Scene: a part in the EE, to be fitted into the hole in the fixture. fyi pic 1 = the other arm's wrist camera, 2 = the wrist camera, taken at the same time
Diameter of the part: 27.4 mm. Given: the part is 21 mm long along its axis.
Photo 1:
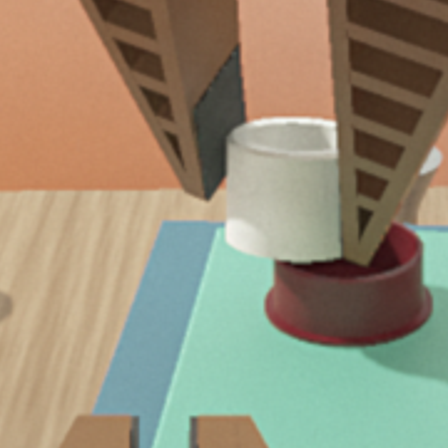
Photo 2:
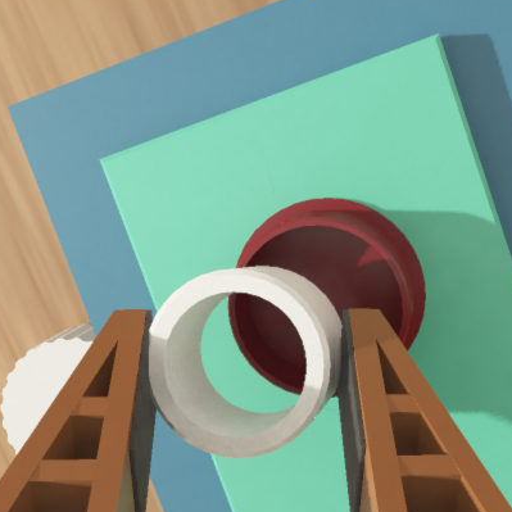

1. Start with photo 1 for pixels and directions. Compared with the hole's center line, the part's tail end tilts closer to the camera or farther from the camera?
Farther
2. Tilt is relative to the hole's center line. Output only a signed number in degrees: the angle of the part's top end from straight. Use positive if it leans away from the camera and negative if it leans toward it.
7
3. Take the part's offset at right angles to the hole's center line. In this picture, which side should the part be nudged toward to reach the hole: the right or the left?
It should be nudged toward the right.
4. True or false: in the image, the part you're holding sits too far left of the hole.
True
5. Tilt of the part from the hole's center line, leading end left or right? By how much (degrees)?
3 degrees left
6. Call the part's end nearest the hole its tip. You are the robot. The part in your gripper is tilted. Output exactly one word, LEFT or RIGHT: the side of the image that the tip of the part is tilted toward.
LEFT
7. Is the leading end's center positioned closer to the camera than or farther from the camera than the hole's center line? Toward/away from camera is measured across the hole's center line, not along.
Closer
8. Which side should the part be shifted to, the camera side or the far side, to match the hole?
The far side, 2 mm.
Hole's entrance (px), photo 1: [348, 245]
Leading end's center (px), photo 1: [295, 237]
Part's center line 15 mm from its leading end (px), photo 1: [297, 164]
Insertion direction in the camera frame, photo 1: [0.03, 0.85, 0.52]
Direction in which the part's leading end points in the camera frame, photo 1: [-0.03, 0.91, 0.41]
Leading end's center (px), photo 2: [262, 349]
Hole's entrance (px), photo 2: [317, 309]
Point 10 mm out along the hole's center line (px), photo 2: [308, 322]
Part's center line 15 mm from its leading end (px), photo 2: [243, 360]
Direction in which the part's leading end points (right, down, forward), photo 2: [0.14, -0.05, 0.99]
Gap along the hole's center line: 3 mm
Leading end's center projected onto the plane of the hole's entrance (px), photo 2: [266, 345]
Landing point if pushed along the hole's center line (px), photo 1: [295, 251]
